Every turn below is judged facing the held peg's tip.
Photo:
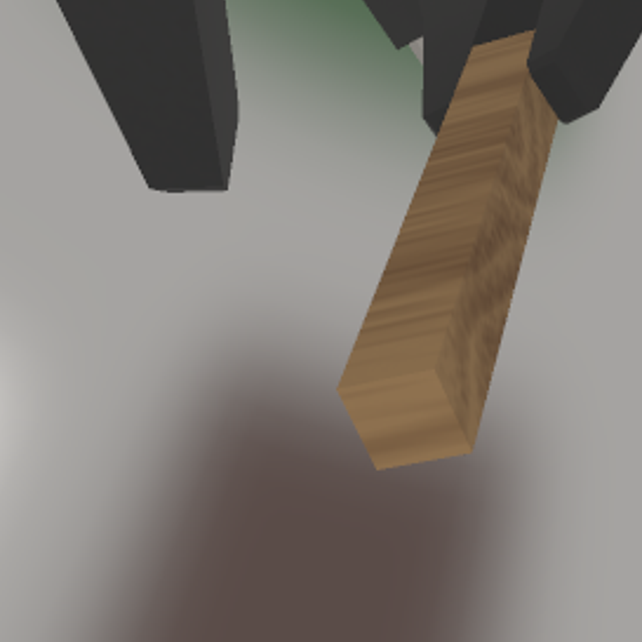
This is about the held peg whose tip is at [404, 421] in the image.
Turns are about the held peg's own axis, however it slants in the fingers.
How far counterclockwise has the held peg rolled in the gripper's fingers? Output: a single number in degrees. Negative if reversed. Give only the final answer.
-13
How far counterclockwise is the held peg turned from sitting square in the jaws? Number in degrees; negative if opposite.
-13
